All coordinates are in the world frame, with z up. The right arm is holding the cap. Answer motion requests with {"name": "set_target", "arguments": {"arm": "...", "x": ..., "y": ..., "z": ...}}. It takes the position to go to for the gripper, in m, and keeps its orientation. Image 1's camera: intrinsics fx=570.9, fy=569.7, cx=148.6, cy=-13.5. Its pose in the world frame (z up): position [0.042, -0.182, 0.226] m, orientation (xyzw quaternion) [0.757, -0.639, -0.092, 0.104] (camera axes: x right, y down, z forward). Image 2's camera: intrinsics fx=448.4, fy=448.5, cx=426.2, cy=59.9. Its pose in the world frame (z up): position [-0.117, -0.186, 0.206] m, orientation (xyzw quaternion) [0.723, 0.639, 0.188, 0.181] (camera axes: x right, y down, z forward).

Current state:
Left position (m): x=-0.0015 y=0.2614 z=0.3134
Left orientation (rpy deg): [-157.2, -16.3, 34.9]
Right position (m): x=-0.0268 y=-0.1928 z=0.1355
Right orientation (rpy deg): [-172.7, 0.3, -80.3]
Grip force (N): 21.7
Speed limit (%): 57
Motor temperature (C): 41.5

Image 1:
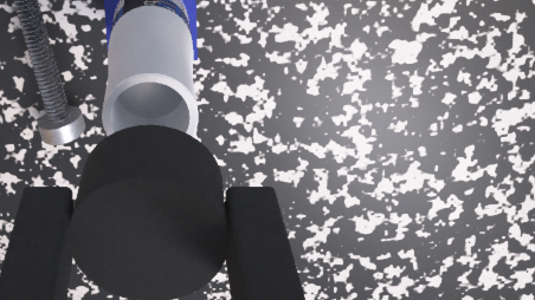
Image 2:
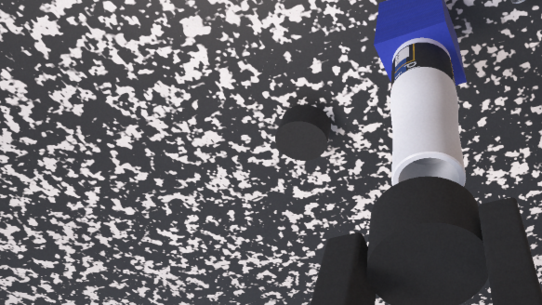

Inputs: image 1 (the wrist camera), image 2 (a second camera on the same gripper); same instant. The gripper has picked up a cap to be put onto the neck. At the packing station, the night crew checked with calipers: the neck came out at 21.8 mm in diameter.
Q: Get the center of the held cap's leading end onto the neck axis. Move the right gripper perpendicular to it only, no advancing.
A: {"name": "set_target", "arguments": {"arm": "right", "x": -0.0223, "y": -0.1916, "z": 0.1355}}

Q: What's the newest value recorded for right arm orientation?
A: [-172.7, 0.3, -80.3]
